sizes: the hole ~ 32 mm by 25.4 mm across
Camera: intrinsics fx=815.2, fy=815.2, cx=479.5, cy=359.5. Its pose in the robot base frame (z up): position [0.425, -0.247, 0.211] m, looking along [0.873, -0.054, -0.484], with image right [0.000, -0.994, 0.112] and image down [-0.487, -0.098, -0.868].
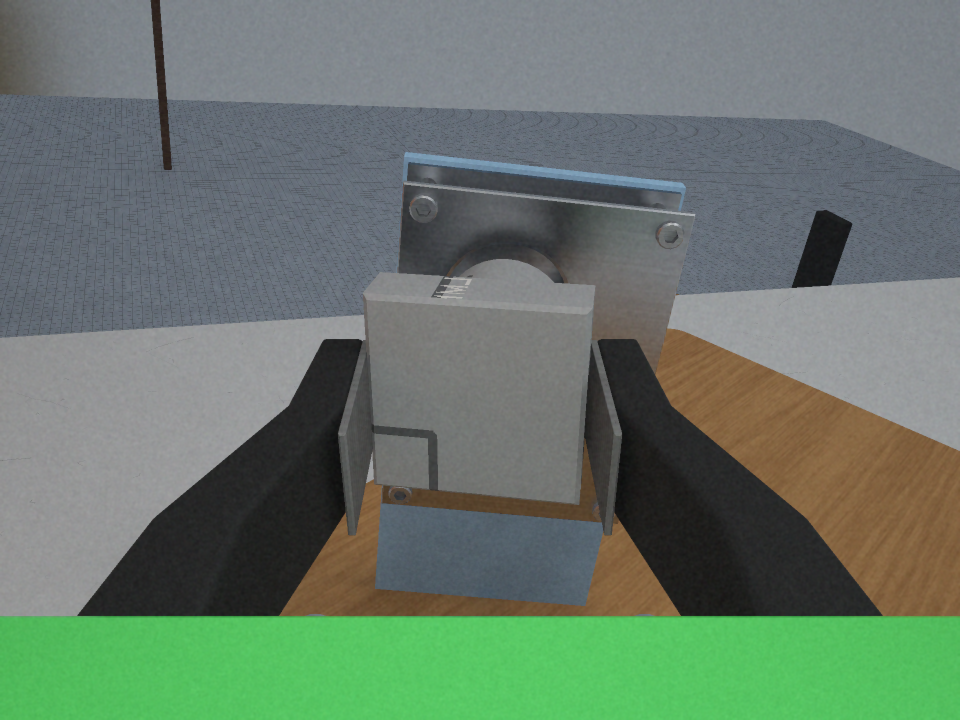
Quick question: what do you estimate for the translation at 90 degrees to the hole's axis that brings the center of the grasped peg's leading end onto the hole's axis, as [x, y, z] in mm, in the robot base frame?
[0.0, -0.5, -1.2]

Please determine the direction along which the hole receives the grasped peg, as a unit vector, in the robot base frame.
[1.00, 0.00, 0.00]

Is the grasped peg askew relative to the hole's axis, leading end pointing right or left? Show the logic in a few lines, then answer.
Leading end at (505, 319)
30 mm back along its center line: (486, 372)
If it were straight, that would be at (509, 381)
The difference has a component of 22.4 px left
At about 4.69 px/mm, that's 22.4 / 4.69 = 4.8 mm
Its rear end leans asin(4.8 / 30) = 9° that way, so its leading end points right
=> Right

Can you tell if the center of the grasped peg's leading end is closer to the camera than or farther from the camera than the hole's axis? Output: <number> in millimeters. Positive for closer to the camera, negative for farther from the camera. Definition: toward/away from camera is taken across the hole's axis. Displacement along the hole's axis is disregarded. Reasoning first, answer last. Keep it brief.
Leading end at (505, 319), hole at (505, 303)
Gap along the axis ≈ 11.9 mm
Pushed straight in, it lands at (504, 298)
Its miss has a component of 4.3 px closer to the camera
Scale that way ≈ 3.51 px/mm
Offset = 4.3 / 3.51 = 1.2 mm
=> +1.2

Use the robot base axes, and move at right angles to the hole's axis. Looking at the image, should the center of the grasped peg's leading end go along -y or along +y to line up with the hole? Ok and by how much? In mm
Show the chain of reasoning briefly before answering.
Move right ≈ 0.3 mm, along [0.00, -0.98, 0.18]
Move farther from the camera ≈ 1.2 mm, along [0.00, -0.18, -0.98]
y: 0.3 × -0.98 + 1.2 × -0.18 = -0.5 mm
=> 0.5 mm -y

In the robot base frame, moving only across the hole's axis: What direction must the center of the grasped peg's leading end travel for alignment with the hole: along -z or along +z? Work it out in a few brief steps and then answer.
Move right ≈ 0.3 mm, along [0.00, -0.98, 0.18]
Move farther from the camera ≈ 1.2 mm, along [0.00, -0.18, -0.98]
z: 0.3 × 0.18 + 1.2 × -0.98 = -1.1 mm
=> -z

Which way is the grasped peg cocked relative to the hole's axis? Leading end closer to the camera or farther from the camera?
Farther

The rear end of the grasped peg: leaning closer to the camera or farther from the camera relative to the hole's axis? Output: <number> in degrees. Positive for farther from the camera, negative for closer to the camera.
-5

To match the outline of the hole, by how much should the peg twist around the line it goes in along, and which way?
Clockwise, 6°.

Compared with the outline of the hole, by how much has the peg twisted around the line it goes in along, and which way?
Anticlockwise, 6°.
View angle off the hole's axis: 25°
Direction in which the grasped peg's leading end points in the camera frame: [0.16, -0.42, 0.89]
